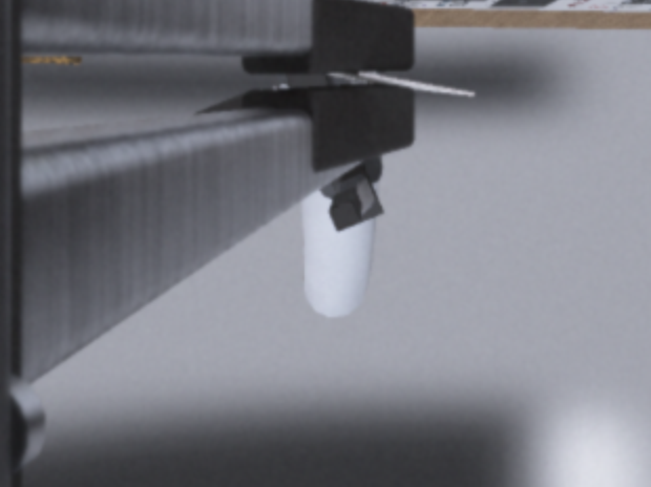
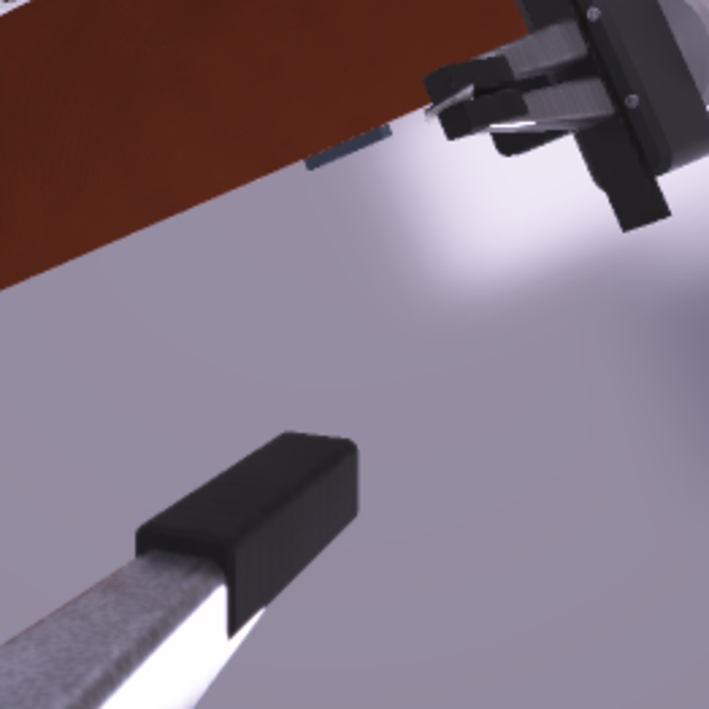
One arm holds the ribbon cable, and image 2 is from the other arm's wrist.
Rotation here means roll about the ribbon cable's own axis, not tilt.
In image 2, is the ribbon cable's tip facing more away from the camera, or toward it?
Toward

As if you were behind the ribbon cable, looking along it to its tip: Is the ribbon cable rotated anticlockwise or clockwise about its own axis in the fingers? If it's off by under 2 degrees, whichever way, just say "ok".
Clockwise
